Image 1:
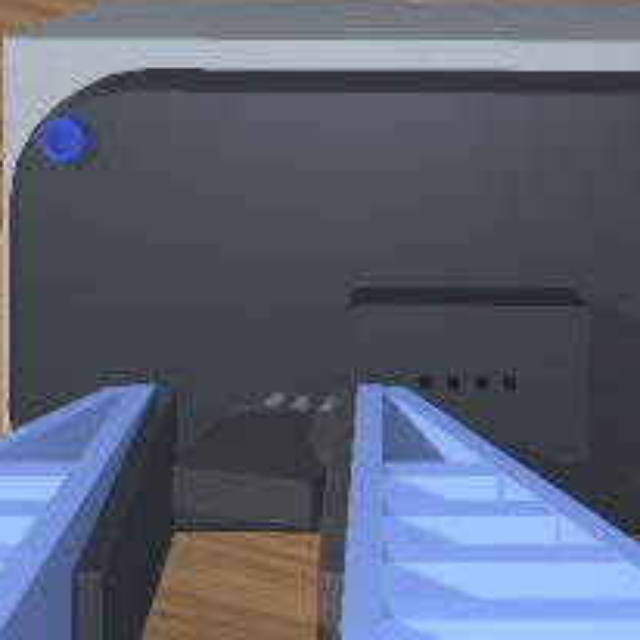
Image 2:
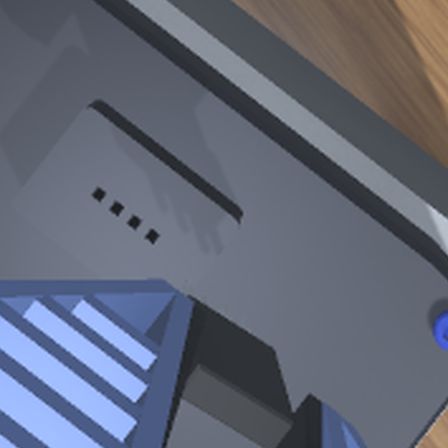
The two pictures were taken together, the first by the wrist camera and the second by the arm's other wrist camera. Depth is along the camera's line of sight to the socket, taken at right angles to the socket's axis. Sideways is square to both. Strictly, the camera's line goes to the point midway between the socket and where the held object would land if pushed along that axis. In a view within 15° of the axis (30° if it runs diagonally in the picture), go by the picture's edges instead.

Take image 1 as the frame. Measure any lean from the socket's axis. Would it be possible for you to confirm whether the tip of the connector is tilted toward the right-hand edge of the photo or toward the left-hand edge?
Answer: It is tilted toward the right-hand edge.

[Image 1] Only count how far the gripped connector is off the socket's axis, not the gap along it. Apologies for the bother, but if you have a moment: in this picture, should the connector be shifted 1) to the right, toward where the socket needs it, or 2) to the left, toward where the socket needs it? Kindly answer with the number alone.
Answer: 1

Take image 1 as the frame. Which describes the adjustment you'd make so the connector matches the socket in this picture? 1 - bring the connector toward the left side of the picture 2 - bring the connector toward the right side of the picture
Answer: 2
